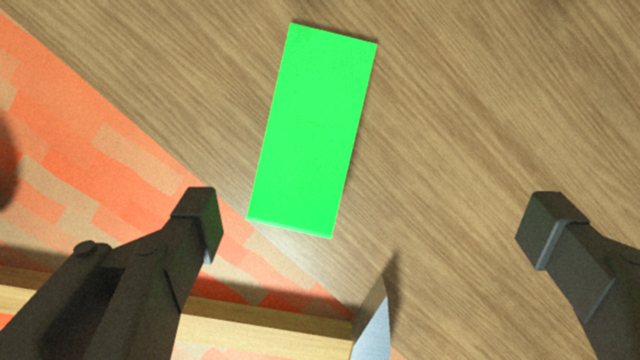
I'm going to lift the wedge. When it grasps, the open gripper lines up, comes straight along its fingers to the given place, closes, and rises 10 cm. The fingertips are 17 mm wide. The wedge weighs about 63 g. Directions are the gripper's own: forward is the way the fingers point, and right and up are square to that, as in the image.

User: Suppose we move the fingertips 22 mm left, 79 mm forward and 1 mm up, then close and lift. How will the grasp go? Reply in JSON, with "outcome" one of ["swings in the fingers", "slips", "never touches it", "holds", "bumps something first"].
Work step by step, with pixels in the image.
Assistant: Open fingertips: (219, 117) and (406, 118)
Their height above the table: 9 mm
Way in: clear.
The fingers overlap it by 12 mm from their tips.
Width at the pads: 49 mm
Once gripped, the pads press on it about 20° from head-on.
Weight: about 63 g
Center of mass: (306, 155)
The pads can hold that.
Answer: {"outcome": "holds"}

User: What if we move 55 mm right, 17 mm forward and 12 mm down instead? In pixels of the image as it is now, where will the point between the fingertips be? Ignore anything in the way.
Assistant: (507, 214)

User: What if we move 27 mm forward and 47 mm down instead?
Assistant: (356, 258)

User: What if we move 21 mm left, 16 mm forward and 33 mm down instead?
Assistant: (309, 253)

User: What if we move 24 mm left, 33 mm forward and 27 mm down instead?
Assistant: (304, 216)

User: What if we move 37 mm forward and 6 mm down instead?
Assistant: (360, 171)
